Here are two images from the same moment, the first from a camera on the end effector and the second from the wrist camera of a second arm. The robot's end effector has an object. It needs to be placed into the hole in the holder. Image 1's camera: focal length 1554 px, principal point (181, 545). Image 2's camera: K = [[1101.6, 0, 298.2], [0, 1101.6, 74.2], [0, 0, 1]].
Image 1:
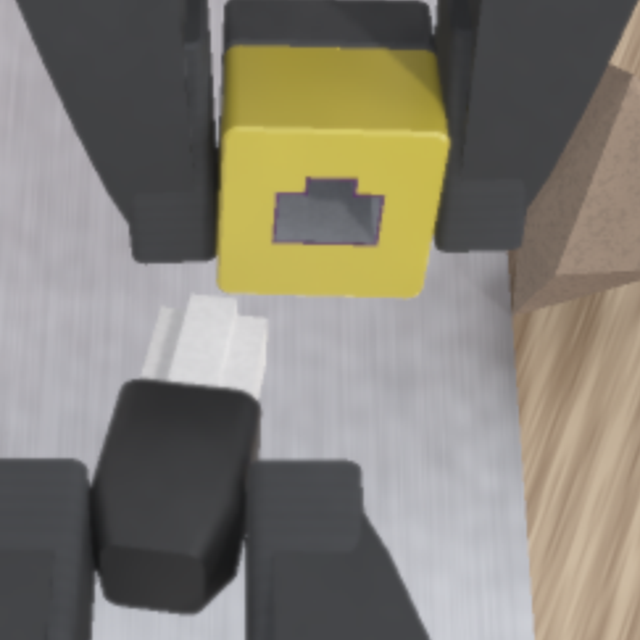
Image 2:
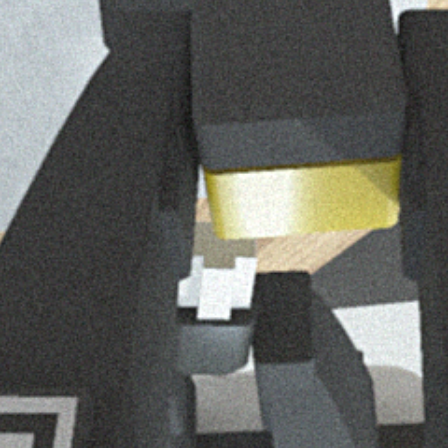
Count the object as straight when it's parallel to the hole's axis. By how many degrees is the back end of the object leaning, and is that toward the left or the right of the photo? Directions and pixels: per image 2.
9°, toward the left.

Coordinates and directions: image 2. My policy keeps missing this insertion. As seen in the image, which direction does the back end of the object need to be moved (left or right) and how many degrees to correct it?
Right, 9 degrees

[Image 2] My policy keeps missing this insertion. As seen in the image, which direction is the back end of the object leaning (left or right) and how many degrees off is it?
Left, 9 degrees

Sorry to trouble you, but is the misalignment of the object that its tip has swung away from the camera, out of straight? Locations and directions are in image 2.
Yes

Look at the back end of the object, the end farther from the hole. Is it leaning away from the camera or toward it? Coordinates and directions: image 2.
Toward it

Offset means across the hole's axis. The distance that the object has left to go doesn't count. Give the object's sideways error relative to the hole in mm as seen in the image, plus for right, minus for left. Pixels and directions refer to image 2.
-13.1 mm

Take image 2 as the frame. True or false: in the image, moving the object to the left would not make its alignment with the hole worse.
False

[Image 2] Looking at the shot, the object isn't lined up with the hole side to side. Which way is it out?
Left
